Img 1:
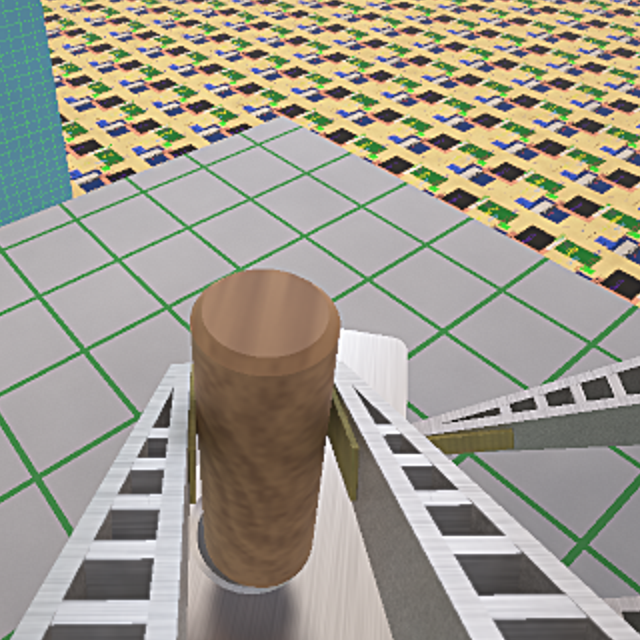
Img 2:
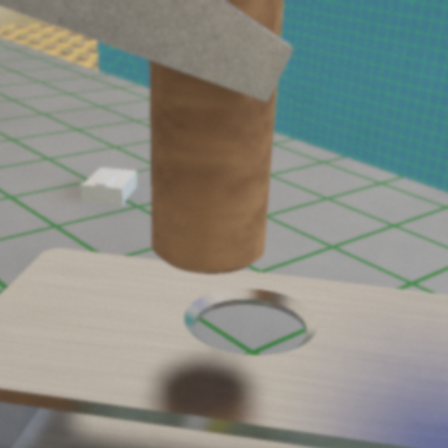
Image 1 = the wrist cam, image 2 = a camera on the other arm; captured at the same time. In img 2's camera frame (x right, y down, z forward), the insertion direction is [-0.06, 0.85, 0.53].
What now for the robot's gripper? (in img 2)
Move the held cylinder 8.8 mm to the right and 1.8 mm further from the camera. Then guide it straight in.
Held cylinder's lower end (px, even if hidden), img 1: (258,536)
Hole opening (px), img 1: (248,530)
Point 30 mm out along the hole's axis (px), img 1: (252,449)
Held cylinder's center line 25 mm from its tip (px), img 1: (260,461)
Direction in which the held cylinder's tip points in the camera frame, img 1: [0.04, 0.79, 0.61]
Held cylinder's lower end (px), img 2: (208,254)
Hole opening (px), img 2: (251,319)
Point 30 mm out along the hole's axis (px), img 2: (260,171)
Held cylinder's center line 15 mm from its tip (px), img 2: (210,175)
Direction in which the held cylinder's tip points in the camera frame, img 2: [-0.06, 0.86, 0.51]
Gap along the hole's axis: 14.3 mm
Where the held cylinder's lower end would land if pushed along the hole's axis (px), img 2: (206,321)
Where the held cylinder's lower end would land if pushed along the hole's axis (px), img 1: (255,572)
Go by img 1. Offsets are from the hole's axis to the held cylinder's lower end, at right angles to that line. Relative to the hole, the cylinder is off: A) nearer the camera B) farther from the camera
A
